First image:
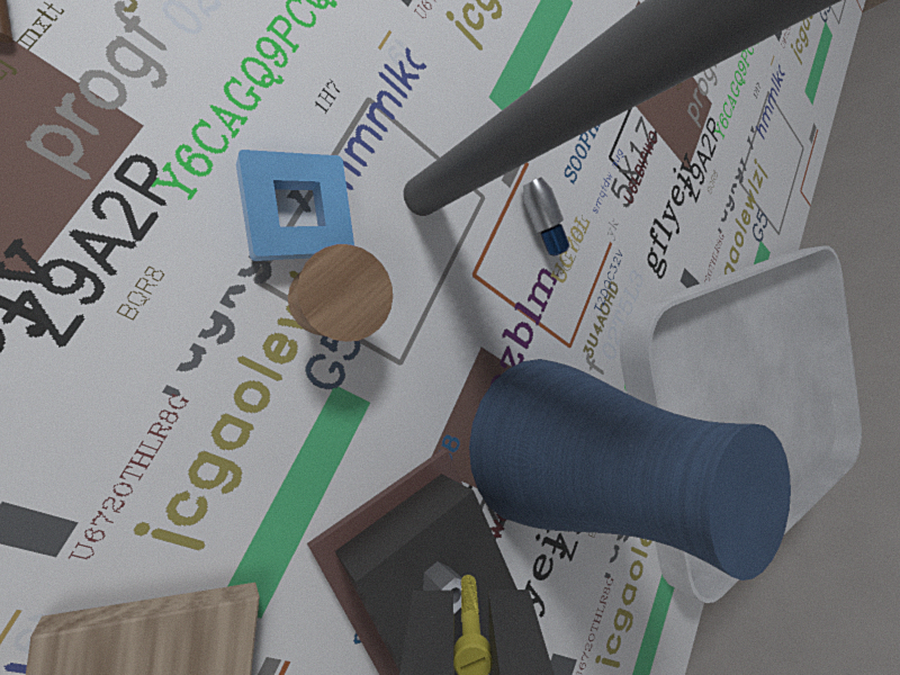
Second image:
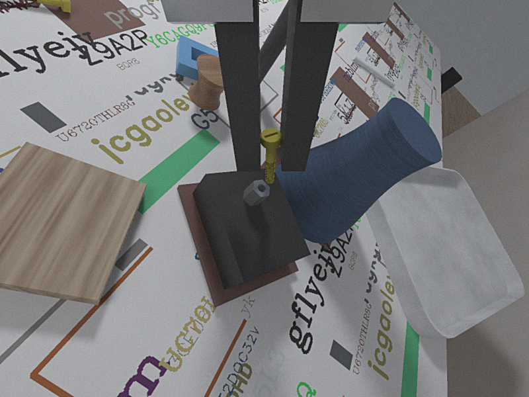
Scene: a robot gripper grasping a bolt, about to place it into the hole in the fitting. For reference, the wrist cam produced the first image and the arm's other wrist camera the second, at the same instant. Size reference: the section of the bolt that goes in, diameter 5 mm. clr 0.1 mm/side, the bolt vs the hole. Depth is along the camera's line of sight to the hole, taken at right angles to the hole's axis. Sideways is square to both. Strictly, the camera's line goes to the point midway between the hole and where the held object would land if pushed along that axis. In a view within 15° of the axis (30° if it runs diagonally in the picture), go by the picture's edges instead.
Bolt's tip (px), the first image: [468, 582]
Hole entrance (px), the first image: [454, 595]
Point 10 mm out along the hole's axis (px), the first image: [471, 611]
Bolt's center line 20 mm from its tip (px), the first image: [470, 621]
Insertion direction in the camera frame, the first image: [-0.50, 0.01, 0.87]
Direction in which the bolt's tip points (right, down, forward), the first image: [0.01, 0.00, 1.00]
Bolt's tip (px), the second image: [269, 180]
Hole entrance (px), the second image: [261, 188]
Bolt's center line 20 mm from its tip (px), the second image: [270, 158]
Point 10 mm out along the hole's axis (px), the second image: [271, 179]
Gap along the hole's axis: 0.003 m
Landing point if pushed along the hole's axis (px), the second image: [267, 182]
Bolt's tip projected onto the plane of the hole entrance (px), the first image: [463, 577]
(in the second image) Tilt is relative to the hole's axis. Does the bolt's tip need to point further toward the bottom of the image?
No
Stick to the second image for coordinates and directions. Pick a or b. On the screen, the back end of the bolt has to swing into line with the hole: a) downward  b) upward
a
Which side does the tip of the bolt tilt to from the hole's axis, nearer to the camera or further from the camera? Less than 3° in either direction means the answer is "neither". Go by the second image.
Further
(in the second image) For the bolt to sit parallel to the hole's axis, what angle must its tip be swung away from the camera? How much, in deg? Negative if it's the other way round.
-20
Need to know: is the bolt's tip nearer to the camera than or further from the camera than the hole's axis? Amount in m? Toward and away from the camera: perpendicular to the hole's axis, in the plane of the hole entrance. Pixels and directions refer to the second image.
0.006 m further
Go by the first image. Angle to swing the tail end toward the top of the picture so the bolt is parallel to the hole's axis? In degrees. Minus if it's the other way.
+22
